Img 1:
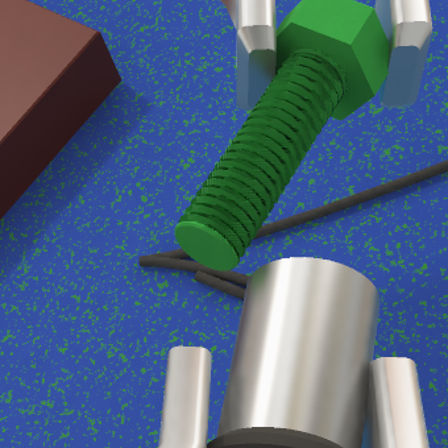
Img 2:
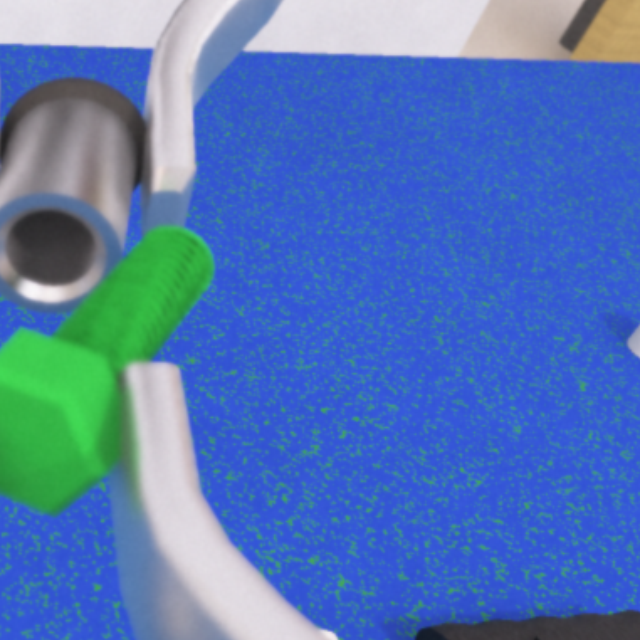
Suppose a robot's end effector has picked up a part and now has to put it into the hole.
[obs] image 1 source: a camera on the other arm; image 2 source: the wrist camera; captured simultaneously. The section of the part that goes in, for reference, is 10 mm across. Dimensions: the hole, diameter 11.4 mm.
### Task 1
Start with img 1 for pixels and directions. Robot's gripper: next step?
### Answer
Swing the part's rear end 19° to the left and 6° away from the viewer, pivoting on its leading end. Shift the part 15.3 mm to the right and 2.0 mm away from the viewer. Then guide it straight in.
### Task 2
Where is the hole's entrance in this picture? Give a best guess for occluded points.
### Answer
(312, 297)
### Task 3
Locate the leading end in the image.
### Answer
(204, 248)
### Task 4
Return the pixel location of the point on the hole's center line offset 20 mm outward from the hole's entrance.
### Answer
(331, 178)
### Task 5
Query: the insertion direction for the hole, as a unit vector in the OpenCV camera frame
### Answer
[-0.20, 0.89, -0.41]
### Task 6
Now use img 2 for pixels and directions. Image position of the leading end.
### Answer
(175, 262)
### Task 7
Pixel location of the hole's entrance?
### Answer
(49, 255)
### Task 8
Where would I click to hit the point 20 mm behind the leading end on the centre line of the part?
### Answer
(105, 343)
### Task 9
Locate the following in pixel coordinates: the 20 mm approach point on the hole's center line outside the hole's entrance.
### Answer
(26, 355)
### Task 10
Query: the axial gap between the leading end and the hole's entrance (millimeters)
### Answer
3.1
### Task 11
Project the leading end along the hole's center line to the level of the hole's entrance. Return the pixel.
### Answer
(177, 247)
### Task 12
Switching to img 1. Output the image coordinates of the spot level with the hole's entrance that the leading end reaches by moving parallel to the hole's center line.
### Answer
(199, 267)
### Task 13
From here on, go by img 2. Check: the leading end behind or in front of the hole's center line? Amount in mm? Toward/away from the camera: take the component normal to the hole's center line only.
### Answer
3.5 mm in front
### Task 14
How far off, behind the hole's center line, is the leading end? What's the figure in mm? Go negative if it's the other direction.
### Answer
-3.5
